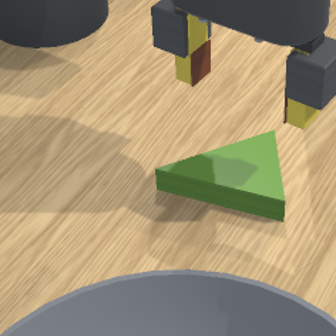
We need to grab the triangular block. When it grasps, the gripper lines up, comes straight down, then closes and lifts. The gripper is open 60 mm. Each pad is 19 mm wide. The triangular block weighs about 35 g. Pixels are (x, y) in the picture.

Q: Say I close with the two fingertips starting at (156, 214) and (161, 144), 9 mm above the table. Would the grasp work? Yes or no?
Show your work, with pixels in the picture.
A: Way in: clear.
The fingers overlap it by 7 mm from their tips.
Width at the pads: 8 mm
Once gripped, the pads press on it about 25° from head-on.
Weight: about 35 g
Center of mass: (238, 175), 43 mm horizontally from the middle of where it's gripped
The pads can hold that.
Answer: Yes
